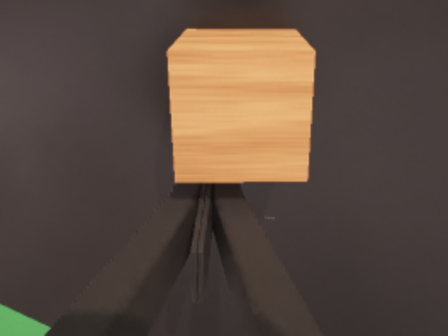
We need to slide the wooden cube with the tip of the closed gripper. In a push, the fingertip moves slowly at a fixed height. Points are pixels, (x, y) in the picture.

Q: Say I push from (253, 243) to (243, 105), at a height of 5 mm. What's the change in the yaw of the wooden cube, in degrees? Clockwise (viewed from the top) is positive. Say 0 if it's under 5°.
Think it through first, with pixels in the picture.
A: In the picture, it goes mostly up.
The center of mass is at (241, 98). Projected to the push's height, it's at (241, 86).
The push's line passes through the center of mass.
Pushing up, through the center of mass, slides it with almost no turn.
Answer: 0
